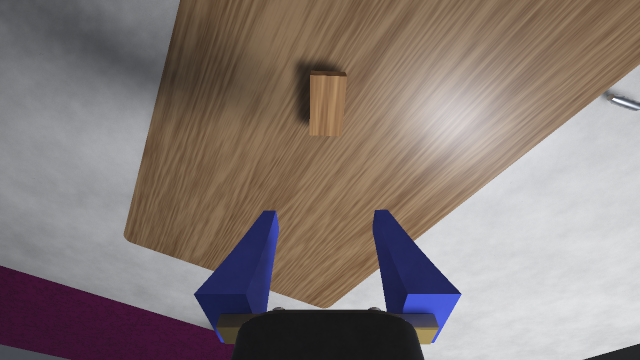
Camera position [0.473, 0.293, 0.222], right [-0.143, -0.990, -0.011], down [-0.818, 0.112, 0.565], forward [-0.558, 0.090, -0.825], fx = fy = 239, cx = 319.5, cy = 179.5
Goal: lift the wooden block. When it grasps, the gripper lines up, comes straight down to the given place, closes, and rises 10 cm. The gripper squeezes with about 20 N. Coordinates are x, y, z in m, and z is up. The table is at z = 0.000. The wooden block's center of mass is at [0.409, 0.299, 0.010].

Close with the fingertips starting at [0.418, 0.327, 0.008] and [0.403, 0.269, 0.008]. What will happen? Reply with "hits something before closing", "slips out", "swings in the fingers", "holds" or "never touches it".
holds
